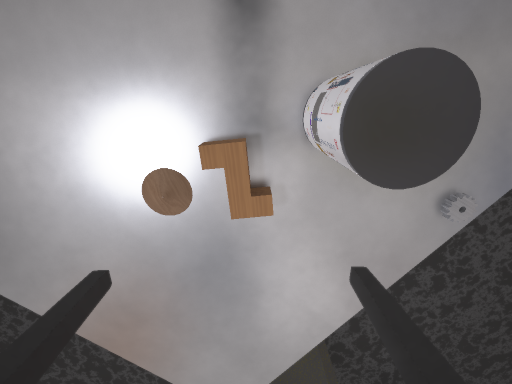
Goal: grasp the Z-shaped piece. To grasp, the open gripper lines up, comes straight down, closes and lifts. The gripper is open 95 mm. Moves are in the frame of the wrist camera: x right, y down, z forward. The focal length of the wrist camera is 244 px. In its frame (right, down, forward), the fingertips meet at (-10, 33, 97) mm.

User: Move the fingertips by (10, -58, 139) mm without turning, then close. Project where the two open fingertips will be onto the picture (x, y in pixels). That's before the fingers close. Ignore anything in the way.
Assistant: (206, 166) and (305, 165)

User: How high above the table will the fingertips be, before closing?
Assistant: 15 mm

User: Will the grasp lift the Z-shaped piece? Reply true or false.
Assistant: false

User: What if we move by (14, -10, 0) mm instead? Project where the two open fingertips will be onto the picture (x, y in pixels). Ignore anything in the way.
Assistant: (145, 251) and (384, 248)

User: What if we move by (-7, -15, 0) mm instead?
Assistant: (92, 238) and (332, 235)

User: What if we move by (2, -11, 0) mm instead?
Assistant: (116, 250) and (355, 247)

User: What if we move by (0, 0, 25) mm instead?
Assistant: (140, 259) and (331, 256)
